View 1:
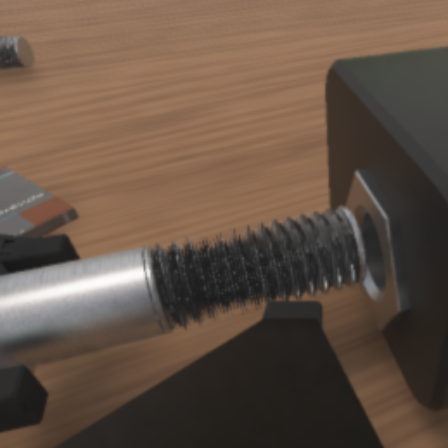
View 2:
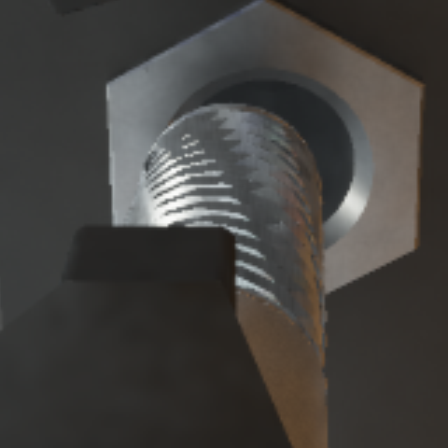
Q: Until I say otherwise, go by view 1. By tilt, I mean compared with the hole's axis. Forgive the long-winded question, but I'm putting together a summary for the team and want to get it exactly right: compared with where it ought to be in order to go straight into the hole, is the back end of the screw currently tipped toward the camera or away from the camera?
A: Toward

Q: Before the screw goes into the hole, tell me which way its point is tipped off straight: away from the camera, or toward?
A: Away

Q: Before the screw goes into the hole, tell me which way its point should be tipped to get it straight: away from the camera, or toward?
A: Toward

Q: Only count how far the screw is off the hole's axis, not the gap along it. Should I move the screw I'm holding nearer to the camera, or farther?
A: I should move it farther.

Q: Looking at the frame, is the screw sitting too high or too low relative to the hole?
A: Too high
